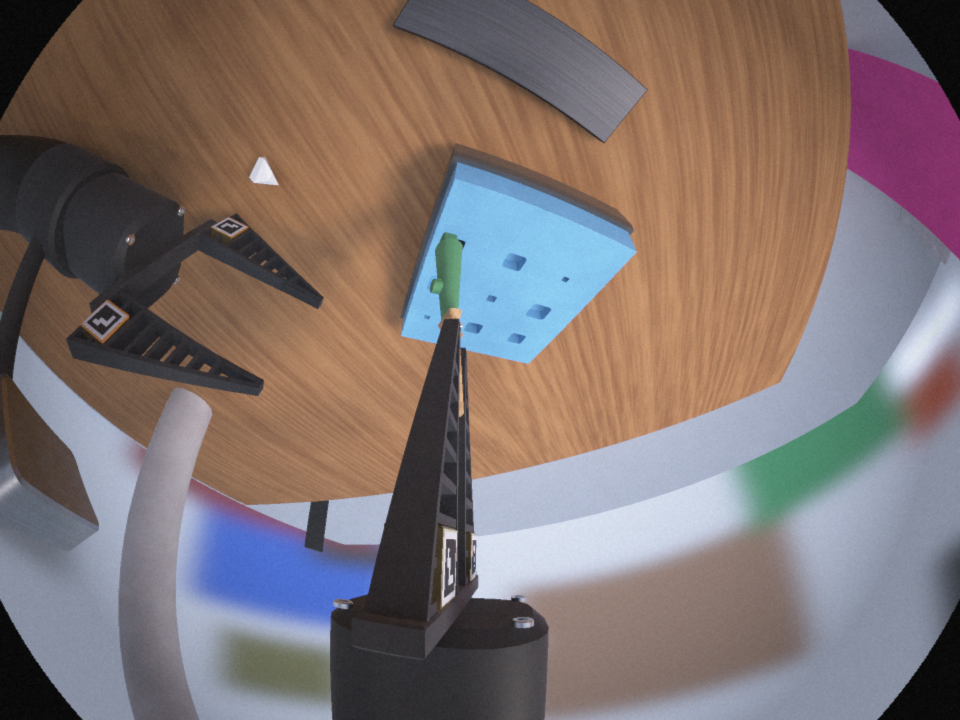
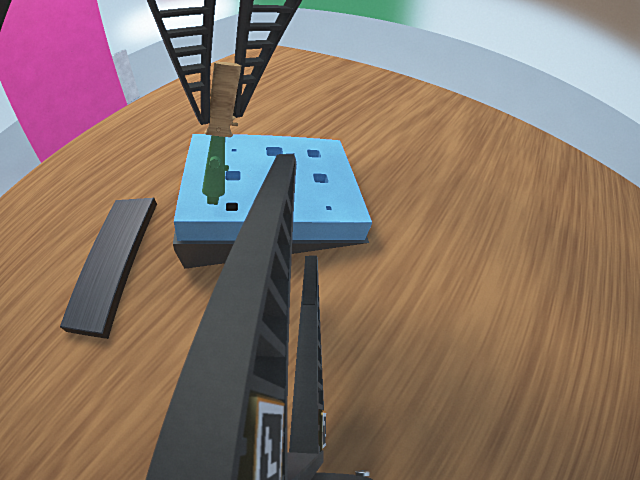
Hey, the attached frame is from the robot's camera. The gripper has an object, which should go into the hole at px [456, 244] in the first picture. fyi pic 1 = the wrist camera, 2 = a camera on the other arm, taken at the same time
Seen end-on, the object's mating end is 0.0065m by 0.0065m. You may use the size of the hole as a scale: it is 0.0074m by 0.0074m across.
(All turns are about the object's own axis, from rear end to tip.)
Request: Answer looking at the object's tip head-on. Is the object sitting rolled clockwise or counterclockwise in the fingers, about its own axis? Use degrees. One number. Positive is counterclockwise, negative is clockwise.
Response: 29.0
